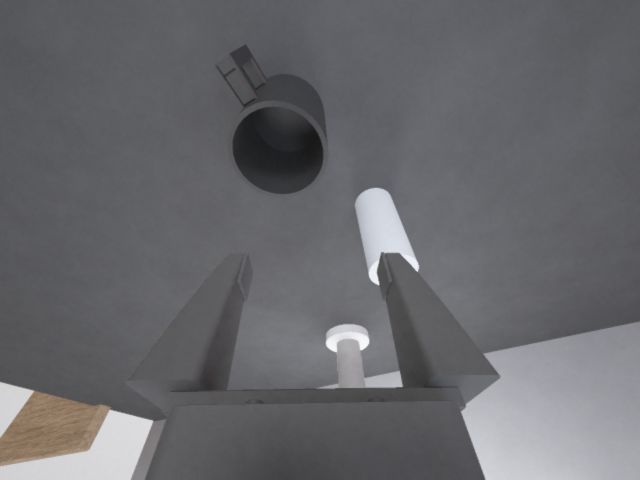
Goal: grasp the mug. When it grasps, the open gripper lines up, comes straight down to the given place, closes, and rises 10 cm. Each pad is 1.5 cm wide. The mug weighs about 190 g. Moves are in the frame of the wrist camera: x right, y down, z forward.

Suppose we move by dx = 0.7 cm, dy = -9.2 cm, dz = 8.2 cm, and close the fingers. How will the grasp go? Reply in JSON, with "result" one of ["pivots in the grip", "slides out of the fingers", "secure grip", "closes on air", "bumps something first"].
{"result": "secure grip"}

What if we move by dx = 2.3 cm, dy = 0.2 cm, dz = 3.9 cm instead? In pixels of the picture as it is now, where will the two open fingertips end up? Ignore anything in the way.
[303, 261] and [400, 260]

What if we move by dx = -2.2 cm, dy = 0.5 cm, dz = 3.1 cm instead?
[229, 265] and [331, 265]

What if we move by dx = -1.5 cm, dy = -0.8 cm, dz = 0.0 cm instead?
[220, 246] and [348, 245]

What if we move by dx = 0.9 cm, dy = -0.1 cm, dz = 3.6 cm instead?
[281, 255] and [379, 255]

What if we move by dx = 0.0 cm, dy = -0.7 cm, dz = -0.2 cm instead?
[250, 249] and [379, 248]

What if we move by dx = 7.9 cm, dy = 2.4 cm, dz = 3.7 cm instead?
[390, 295] and [488, 294]

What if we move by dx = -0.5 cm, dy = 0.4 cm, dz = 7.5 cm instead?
[269, 259] and [349, 259]

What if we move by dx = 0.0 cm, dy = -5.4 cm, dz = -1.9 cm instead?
[238, 137] and [388, 137]
